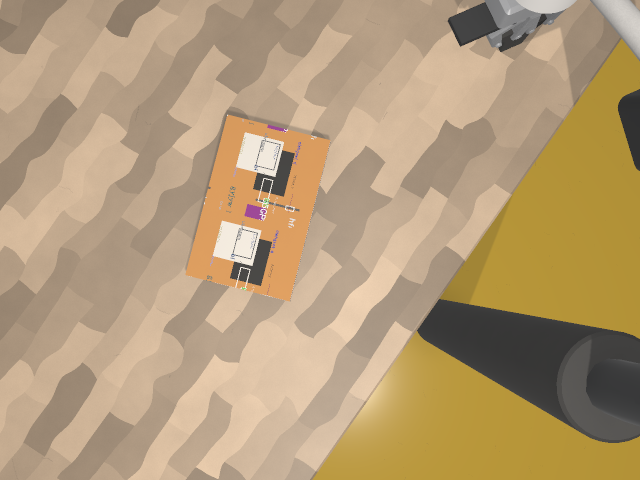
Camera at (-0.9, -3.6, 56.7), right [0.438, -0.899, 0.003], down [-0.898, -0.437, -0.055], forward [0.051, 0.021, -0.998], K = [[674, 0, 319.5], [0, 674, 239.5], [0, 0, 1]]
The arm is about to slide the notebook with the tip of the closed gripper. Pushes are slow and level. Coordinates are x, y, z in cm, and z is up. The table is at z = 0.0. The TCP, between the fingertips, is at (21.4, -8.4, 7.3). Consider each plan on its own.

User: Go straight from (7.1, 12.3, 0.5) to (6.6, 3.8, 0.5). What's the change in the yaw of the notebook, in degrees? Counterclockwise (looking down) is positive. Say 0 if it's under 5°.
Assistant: -32

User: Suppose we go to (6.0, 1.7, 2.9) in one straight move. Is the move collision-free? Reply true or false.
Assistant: true

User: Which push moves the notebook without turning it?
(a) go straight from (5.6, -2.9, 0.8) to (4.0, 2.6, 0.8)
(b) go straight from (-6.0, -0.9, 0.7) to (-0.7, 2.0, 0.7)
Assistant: (b)

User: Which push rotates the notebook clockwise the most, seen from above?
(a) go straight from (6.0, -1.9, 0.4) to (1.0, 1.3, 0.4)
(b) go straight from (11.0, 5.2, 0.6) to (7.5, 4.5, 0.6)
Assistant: (a)

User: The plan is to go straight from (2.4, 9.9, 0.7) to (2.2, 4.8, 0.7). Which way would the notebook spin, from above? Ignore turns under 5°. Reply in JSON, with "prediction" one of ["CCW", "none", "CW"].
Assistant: {"prediction": "none"}

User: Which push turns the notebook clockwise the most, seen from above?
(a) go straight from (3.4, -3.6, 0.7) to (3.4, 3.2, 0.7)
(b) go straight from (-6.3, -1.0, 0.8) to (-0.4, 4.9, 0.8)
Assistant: (b)

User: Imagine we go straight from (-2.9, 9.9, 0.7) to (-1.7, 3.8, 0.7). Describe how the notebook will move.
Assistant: It slides, and turns counterclockwise by about 25° (seen from above).

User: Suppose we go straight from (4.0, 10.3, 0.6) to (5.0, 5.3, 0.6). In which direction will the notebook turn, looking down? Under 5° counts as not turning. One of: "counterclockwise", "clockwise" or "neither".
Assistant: clockwise

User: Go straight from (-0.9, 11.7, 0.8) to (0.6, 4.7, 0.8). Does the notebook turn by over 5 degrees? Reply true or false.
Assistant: true

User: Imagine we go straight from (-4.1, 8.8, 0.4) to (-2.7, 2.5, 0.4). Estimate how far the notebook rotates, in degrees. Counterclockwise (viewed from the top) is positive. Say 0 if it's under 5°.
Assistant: 29

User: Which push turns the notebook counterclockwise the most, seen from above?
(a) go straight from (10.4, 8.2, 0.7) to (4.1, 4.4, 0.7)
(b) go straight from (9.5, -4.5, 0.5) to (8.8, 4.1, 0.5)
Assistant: (b)
